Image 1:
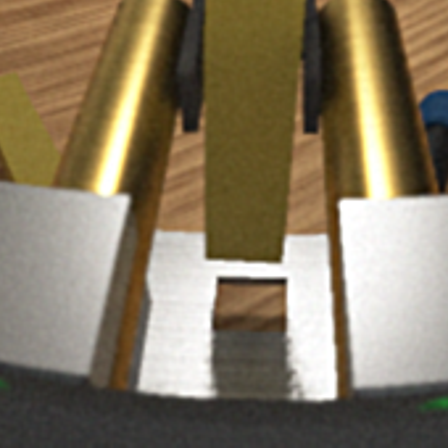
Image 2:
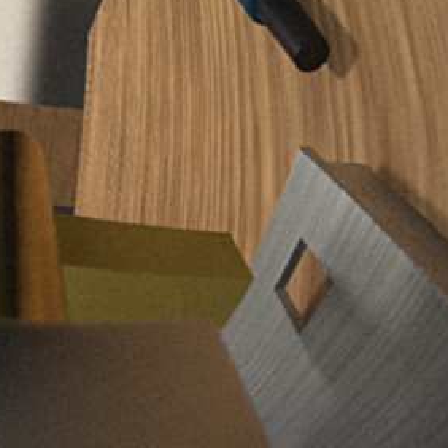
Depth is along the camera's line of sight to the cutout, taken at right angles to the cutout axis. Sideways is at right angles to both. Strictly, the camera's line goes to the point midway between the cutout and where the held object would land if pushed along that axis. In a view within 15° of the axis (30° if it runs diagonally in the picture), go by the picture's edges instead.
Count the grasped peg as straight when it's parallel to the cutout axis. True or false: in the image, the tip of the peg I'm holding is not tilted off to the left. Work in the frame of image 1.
False
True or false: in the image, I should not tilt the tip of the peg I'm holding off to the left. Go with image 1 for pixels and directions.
True
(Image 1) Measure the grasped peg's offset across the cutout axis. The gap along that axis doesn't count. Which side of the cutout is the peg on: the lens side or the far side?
the far side
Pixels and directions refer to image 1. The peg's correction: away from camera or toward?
Toward the camera.
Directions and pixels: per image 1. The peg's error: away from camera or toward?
Away from the camera.
